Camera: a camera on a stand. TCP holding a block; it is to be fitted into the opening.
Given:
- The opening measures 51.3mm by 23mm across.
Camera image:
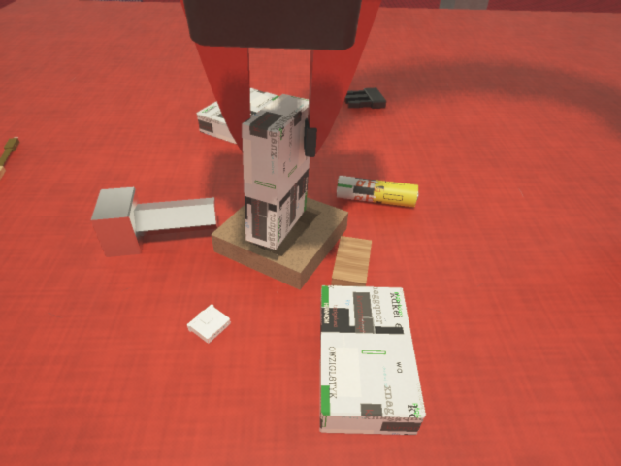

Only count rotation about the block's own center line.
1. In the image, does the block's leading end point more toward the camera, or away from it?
away
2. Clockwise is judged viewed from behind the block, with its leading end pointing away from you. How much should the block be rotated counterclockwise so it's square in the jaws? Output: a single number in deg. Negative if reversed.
26.4
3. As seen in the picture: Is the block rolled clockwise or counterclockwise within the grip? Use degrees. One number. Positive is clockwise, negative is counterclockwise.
26.4
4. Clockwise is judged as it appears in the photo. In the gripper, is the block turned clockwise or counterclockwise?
clockwise
